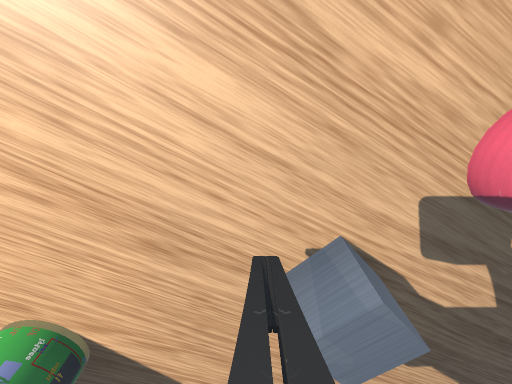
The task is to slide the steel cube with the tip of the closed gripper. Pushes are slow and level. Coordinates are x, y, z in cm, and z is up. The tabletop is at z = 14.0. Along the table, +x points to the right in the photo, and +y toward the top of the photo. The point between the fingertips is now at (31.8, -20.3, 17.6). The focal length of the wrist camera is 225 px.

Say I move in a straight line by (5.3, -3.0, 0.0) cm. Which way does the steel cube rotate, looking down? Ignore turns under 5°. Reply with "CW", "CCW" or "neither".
CW

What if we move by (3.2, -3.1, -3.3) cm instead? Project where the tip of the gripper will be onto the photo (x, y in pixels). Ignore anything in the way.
(309, 259)

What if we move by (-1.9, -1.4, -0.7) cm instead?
(226, 272)

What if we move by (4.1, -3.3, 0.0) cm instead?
(342, 305)
